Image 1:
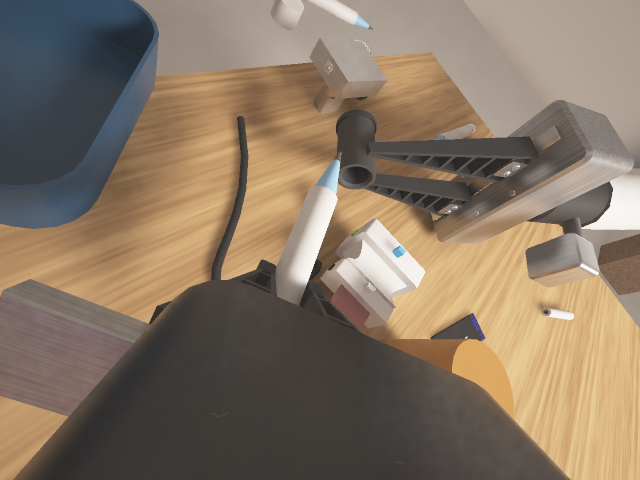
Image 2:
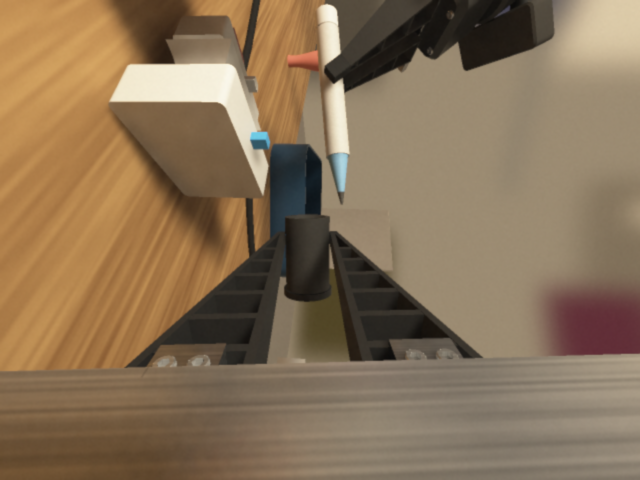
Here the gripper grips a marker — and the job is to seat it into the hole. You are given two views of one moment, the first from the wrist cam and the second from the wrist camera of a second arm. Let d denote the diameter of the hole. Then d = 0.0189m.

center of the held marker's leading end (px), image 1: (340, 152)
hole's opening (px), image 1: (355, 177)
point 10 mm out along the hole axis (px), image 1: (355, 189)
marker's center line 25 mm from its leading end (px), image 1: (327, 184)
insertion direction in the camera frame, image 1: [0.06, -0.89, 0.45]
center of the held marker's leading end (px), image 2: (341, 204)
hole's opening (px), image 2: (307, 216)
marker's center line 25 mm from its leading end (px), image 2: (338, 168)
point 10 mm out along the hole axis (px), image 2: (307, 199)
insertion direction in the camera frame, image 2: [0.00, 0.98, 0.18]
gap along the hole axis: 6.1 mm
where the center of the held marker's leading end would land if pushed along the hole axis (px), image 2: (341, 213)
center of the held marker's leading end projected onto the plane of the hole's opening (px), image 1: (340, 144)
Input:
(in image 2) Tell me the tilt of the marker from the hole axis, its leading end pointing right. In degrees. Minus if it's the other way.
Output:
+5
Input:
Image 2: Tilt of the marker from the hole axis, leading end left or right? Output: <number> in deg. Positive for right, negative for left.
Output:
+5
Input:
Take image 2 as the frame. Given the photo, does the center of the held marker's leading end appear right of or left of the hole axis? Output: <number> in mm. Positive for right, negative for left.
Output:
+22.1
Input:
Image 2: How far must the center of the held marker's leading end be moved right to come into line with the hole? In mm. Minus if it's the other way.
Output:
-22.1
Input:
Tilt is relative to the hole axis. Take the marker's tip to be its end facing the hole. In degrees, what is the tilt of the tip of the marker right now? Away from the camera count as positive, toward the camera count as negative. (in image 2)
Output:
-14°
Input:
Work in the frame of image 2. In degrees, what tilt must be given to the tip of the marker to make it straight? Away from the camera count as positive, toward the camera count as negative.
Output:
+14°
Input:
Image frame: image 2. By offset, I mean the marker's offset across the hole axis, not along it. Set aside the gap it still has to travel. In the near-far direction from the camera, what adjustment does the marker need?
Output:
Move it nearer the camera.
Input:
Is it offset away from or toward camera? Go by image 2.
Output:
Away
